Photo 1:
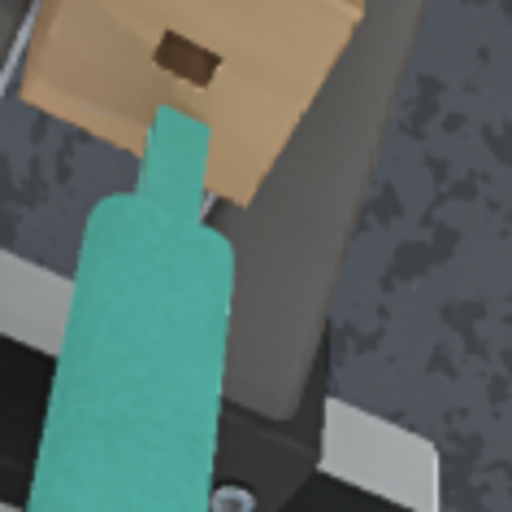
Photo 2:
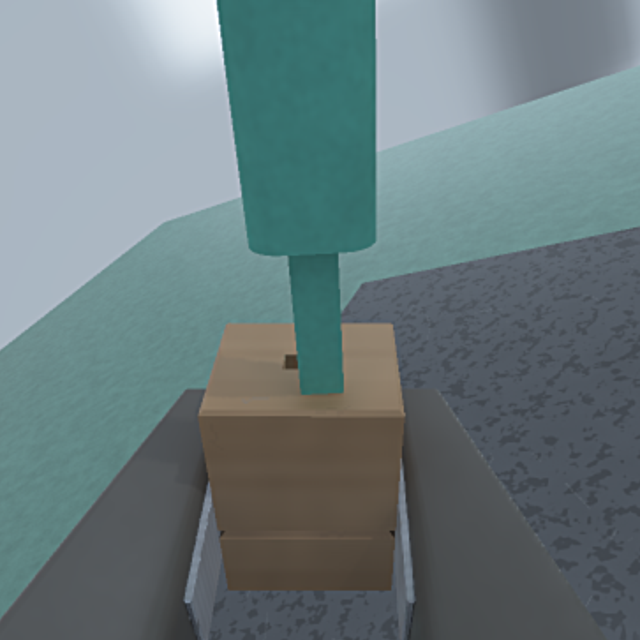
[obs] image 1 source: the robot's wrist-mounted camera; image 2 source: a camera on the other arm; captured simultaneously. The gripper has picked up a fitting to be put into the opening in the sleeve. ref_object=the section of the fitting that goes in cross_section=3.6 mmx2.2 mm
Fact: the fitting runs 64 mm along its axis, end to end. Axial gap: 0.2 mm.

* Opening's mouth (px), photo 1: (186, 60)
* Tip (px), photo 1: (179, 128)
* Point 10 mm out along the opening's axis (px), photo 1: (177, 153)
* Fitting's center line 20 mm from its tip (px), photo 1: (148, 323)
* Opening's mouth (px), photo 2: (305, 361)
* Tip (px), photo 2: (322, 386)
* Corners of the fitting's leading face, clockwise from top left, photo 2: (301, 381), (343, 378), (344, 393), (300, 395)
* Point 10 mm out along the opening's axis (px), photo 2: (301, 256)
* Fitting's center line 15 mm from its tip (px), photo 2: (310, 209)
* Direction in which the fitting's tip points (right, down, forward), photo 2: [0.04, 0.79, 0.61]
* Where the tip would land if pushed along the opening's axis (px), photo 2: (322, 388)
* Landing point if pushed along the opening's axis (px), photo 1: (179, 127)
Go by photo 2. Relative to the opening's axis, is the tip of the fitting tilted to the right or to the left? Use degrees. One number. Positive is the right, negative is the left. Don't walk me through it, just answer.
2.1
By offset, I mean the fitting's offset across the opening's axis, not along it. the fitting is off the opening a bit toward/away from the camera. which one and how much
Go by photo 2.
toward, 4.3 mm
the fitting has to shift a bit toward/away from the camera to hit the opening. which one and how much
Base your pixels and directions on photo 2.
away, 4.3 mm
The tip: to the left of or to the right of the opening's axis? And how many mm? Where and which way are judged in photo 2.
Right, 1.4 mm
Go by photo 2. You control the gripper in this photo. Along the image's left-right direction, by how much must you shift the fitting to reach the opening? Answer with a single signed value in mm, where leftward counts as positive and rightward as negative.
+1.4 mm
